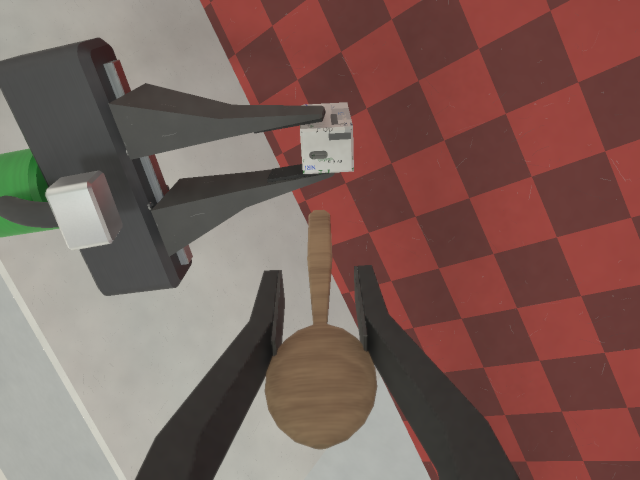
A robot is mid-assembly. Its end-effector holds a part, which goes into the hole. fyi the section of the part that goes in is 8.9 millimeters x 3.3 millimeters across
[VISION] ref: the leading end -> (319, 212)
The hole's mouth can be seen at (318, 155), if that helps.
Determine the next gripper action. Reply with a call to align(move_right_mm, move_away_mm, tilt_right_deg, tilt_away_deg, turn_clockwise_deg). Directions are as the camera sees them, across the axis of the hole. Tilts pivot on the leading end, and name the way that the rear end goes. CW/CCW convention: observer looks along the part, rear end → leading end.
align(0.4, 0.0, 1, 0, 0)

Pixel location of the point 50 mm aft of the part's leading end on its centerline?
(319, 277)

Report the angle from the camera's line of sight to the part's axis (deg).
25°

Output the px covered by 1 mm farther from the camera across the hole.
1.8

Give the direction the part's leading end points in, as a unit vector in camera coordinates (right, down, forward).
[0.00, -0.48, 0.88]

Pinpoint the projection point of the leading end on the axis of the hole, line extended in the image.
(320, 211)

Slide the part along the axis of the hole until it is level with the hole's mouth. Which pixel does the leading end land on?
(317, 155)
